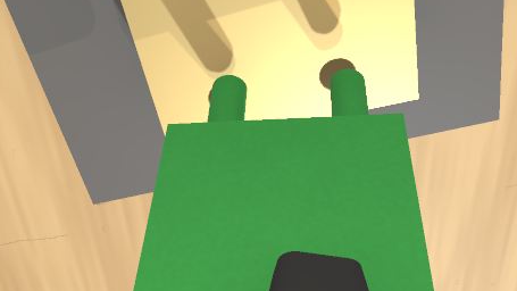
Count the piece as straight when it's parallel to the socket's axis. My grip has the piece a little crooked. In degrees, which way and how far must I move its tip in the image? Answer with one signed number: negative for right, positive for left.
9.5°

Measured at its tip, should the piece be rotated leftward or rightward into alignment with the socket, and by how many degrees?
Leftward, 9.5°

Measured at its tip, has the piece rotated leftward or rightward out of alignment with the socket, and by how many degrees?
Rightward, 9.5°

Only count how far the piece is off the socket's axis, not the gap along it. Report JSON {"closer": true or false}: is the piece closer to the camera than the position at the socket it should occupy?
{"closer": true}

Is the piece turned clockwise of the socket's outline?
Yes.

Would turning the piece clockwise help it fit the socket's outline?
No.

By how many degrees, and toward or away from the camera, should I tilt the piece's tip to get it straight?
3.7 degrees, away from the camera.

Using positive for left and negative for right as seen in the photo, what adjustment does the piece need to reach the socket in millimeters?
+1.0 mm

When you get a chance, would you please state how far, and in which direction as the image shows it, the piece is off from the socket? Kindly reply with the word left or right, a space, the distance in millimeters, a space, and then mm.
right 1.0 mm

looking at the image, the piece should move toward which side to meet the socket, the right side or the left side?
the left side
